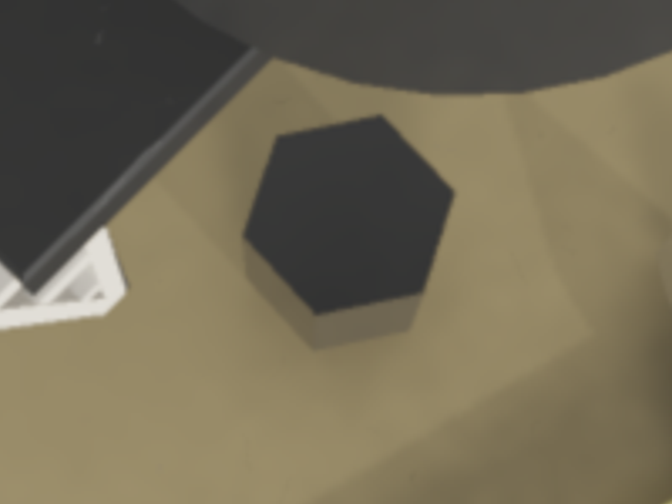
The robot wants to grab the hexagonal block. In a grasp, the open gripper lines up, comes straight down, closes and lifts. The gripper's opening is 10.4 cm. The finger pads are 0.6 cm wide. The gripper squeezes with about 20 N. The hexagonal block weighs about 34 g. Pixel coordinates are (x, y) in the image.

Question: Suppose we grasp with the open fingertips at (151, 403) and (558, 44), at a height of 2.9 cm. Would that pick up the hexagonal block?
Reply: Yes.
